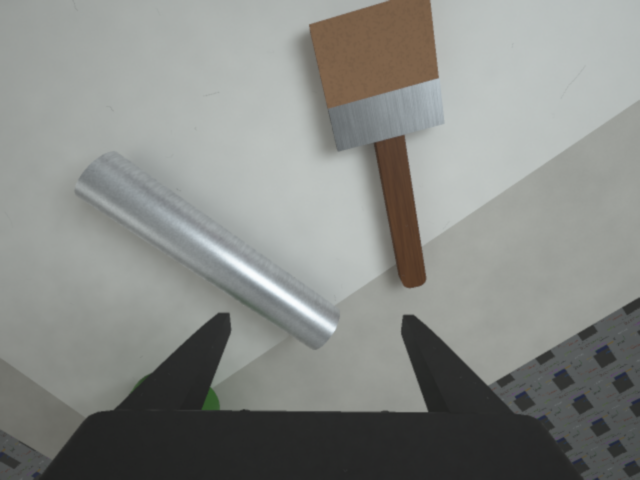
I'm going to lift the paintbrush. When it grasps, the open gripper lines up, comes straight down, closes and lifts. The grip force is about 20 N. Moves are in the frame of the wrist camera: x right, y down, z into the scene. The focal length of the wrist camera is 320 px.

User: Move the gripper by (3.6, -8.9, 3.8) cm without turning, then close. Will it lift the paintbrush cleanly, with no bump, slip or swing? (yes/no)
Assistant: no

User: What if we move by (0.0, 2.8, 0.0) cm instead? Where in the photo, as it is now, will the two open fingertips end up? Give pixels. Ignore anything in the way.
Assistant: (230, 383) and (401, 385)

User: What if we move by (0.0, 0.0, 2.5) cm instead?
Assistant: (243, 309) and (389, 311)

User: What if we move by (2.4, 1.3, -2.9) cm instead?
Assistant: (275, 378) and (487, 380)

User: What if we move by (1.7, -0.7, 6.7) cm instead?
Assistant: (283, 284) and (400, 286)
